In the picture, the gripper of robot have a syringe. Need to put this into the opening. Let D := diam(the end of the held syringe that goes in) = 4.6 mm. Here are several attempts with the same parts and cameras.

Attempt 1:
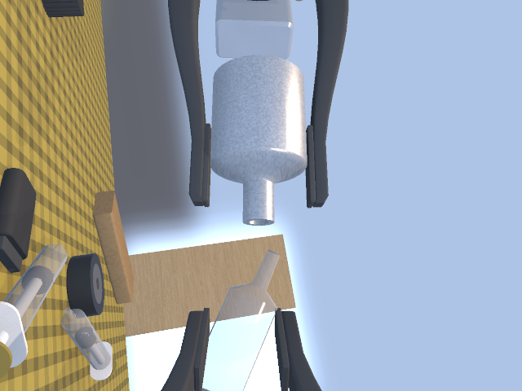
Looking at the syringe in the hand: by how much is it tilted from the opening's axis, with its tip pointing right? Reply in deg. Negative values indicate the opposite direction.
+24
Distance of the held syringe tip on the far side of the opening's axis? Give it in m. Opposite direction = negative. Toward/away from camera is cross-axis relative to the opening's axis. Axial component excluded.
+0.0004
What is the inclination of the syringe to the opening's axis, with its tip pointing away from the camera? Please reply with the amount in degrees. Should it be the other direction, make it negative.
-2
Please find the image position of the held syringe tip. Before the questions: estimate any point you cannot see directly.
(273, 252)

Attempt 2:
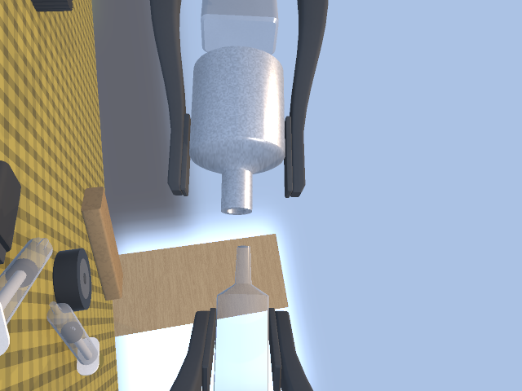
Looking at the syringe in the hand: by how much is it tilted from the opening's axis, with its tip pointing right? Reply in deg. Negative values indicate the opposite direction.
+1
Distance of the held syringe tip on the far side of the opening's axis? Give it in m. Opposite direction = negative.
+0.0002
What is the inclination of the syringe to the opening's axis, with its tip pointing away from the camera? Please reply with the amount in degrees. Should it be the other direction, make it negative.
0
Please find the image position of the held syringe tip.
(243, 246)

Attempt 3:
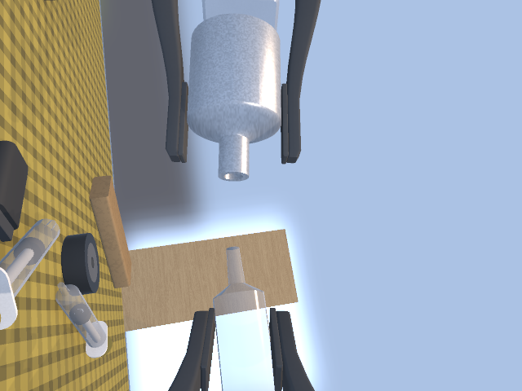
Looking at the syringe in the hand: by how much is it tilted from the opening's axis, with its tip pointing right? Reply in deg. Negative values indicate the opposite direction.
-8
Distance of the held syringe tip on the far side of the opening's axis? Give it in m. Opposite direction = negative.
+0.0028
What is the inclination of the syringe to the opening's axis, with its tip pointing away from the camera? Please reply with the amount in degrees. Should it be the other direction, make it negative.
+6
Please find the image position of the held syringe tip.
(232, 248)

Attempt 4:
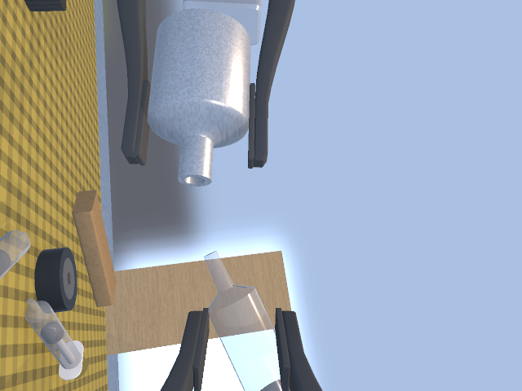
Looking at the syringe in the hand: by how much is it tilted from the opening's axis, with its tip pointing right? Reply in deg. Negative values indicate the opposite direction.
-28
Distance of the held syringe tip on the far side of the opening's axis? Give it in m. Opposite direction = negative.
+0.0050
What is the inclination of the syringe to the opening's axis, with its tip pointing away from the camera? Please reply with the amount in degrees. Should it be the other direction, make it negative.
-14
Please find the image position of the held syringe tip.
(210, 253)

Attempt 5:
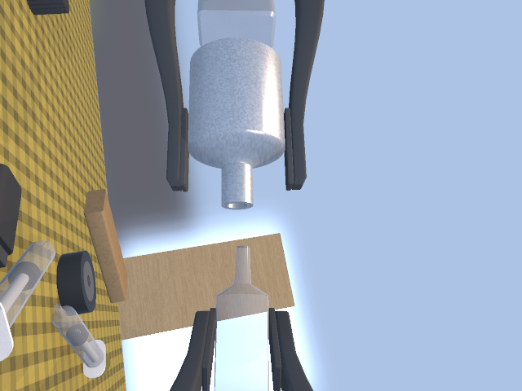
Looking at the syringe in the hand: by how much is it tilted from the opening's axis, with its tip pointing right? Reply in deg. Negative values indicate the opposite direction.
+1
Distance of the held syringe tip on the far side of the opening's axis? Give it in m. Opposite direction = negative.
+0.0027
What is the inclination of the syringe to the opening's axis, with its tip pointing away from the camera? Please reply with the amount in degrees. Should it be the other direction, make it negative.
0
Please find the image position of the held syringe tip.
(243, 246)

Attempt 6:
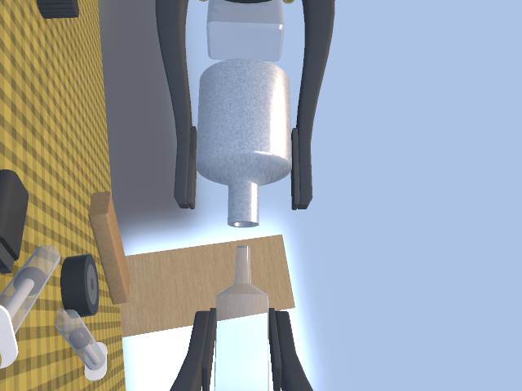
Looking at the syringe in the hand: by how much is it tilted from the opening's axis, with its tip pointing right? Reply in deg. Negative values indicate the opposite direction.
0
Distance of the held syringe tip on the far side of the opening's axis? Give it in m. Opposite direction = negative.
0.0000
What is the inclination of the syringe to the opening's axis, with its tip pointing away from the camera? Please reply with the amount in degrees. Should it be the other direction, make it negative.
0
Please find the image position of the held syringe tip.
(243, 246)

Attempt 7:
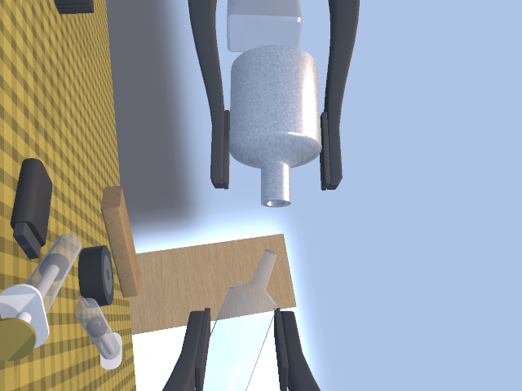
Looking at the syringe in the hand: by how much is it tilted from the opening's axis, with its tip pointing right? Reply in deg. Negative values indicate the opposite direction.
+21
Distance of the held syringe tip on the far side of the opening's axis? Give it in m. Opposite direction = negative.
-0.0029
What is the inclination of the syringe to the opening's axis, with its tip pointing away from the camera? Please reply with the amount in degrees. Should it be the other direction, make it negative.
+3
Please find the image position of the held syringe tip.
(270, 251)
